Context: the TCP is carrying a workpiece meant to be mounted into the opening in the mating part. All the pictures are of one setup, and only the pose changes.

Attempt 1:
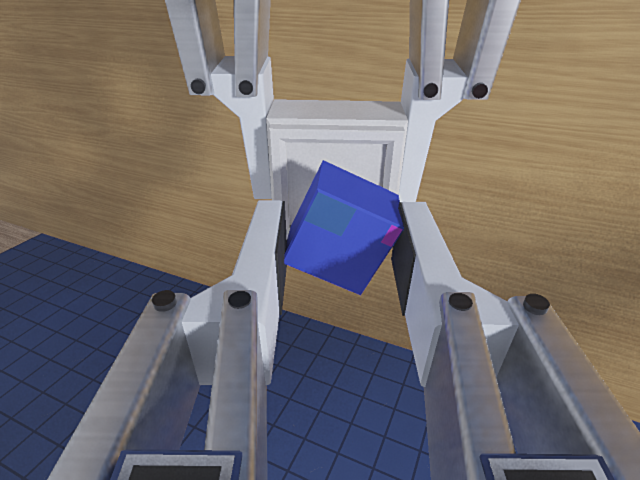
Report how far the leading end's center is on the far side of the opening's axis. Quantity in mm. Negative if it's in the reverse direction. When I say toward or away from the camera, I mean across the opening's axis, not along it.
0.4
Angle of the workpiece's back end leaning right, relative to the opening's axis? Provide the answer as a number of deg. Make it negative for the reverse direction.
-2.2
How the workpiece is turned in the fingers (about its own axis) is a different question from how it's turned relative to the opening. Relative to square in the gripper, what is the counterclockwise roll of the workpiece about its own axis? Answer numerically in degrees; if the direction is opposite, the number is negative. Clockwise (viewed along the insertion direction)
-24.0

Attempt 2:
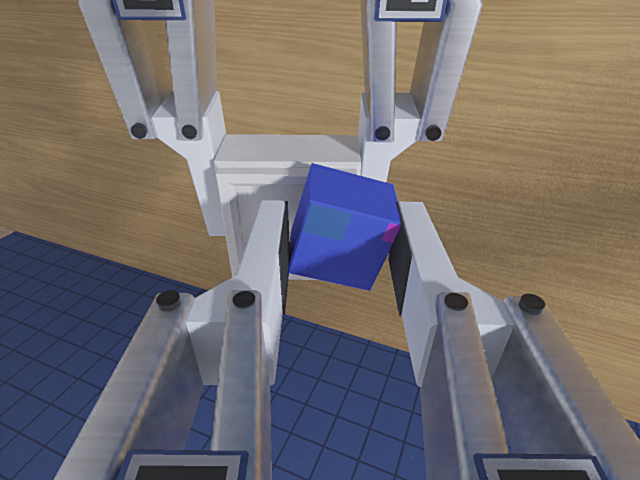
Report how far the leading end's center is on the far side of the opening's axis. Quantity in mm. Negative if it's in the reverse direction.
-10.6
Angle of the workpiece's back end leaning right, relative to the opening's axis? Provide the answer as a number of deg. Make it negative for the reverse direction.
0.0
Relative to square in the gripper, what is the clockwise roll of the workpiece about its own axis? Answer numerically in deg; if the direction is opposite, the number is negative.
15.7

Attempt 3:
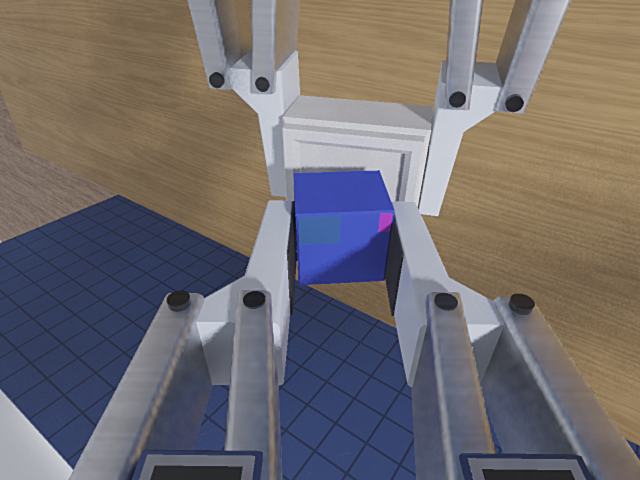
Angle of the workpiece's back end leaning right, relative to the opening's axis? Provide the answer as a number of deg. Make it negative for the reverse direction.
17.2
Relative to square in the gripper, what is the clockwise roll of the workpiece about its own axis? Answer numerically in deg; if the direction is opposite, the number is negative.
-0.1
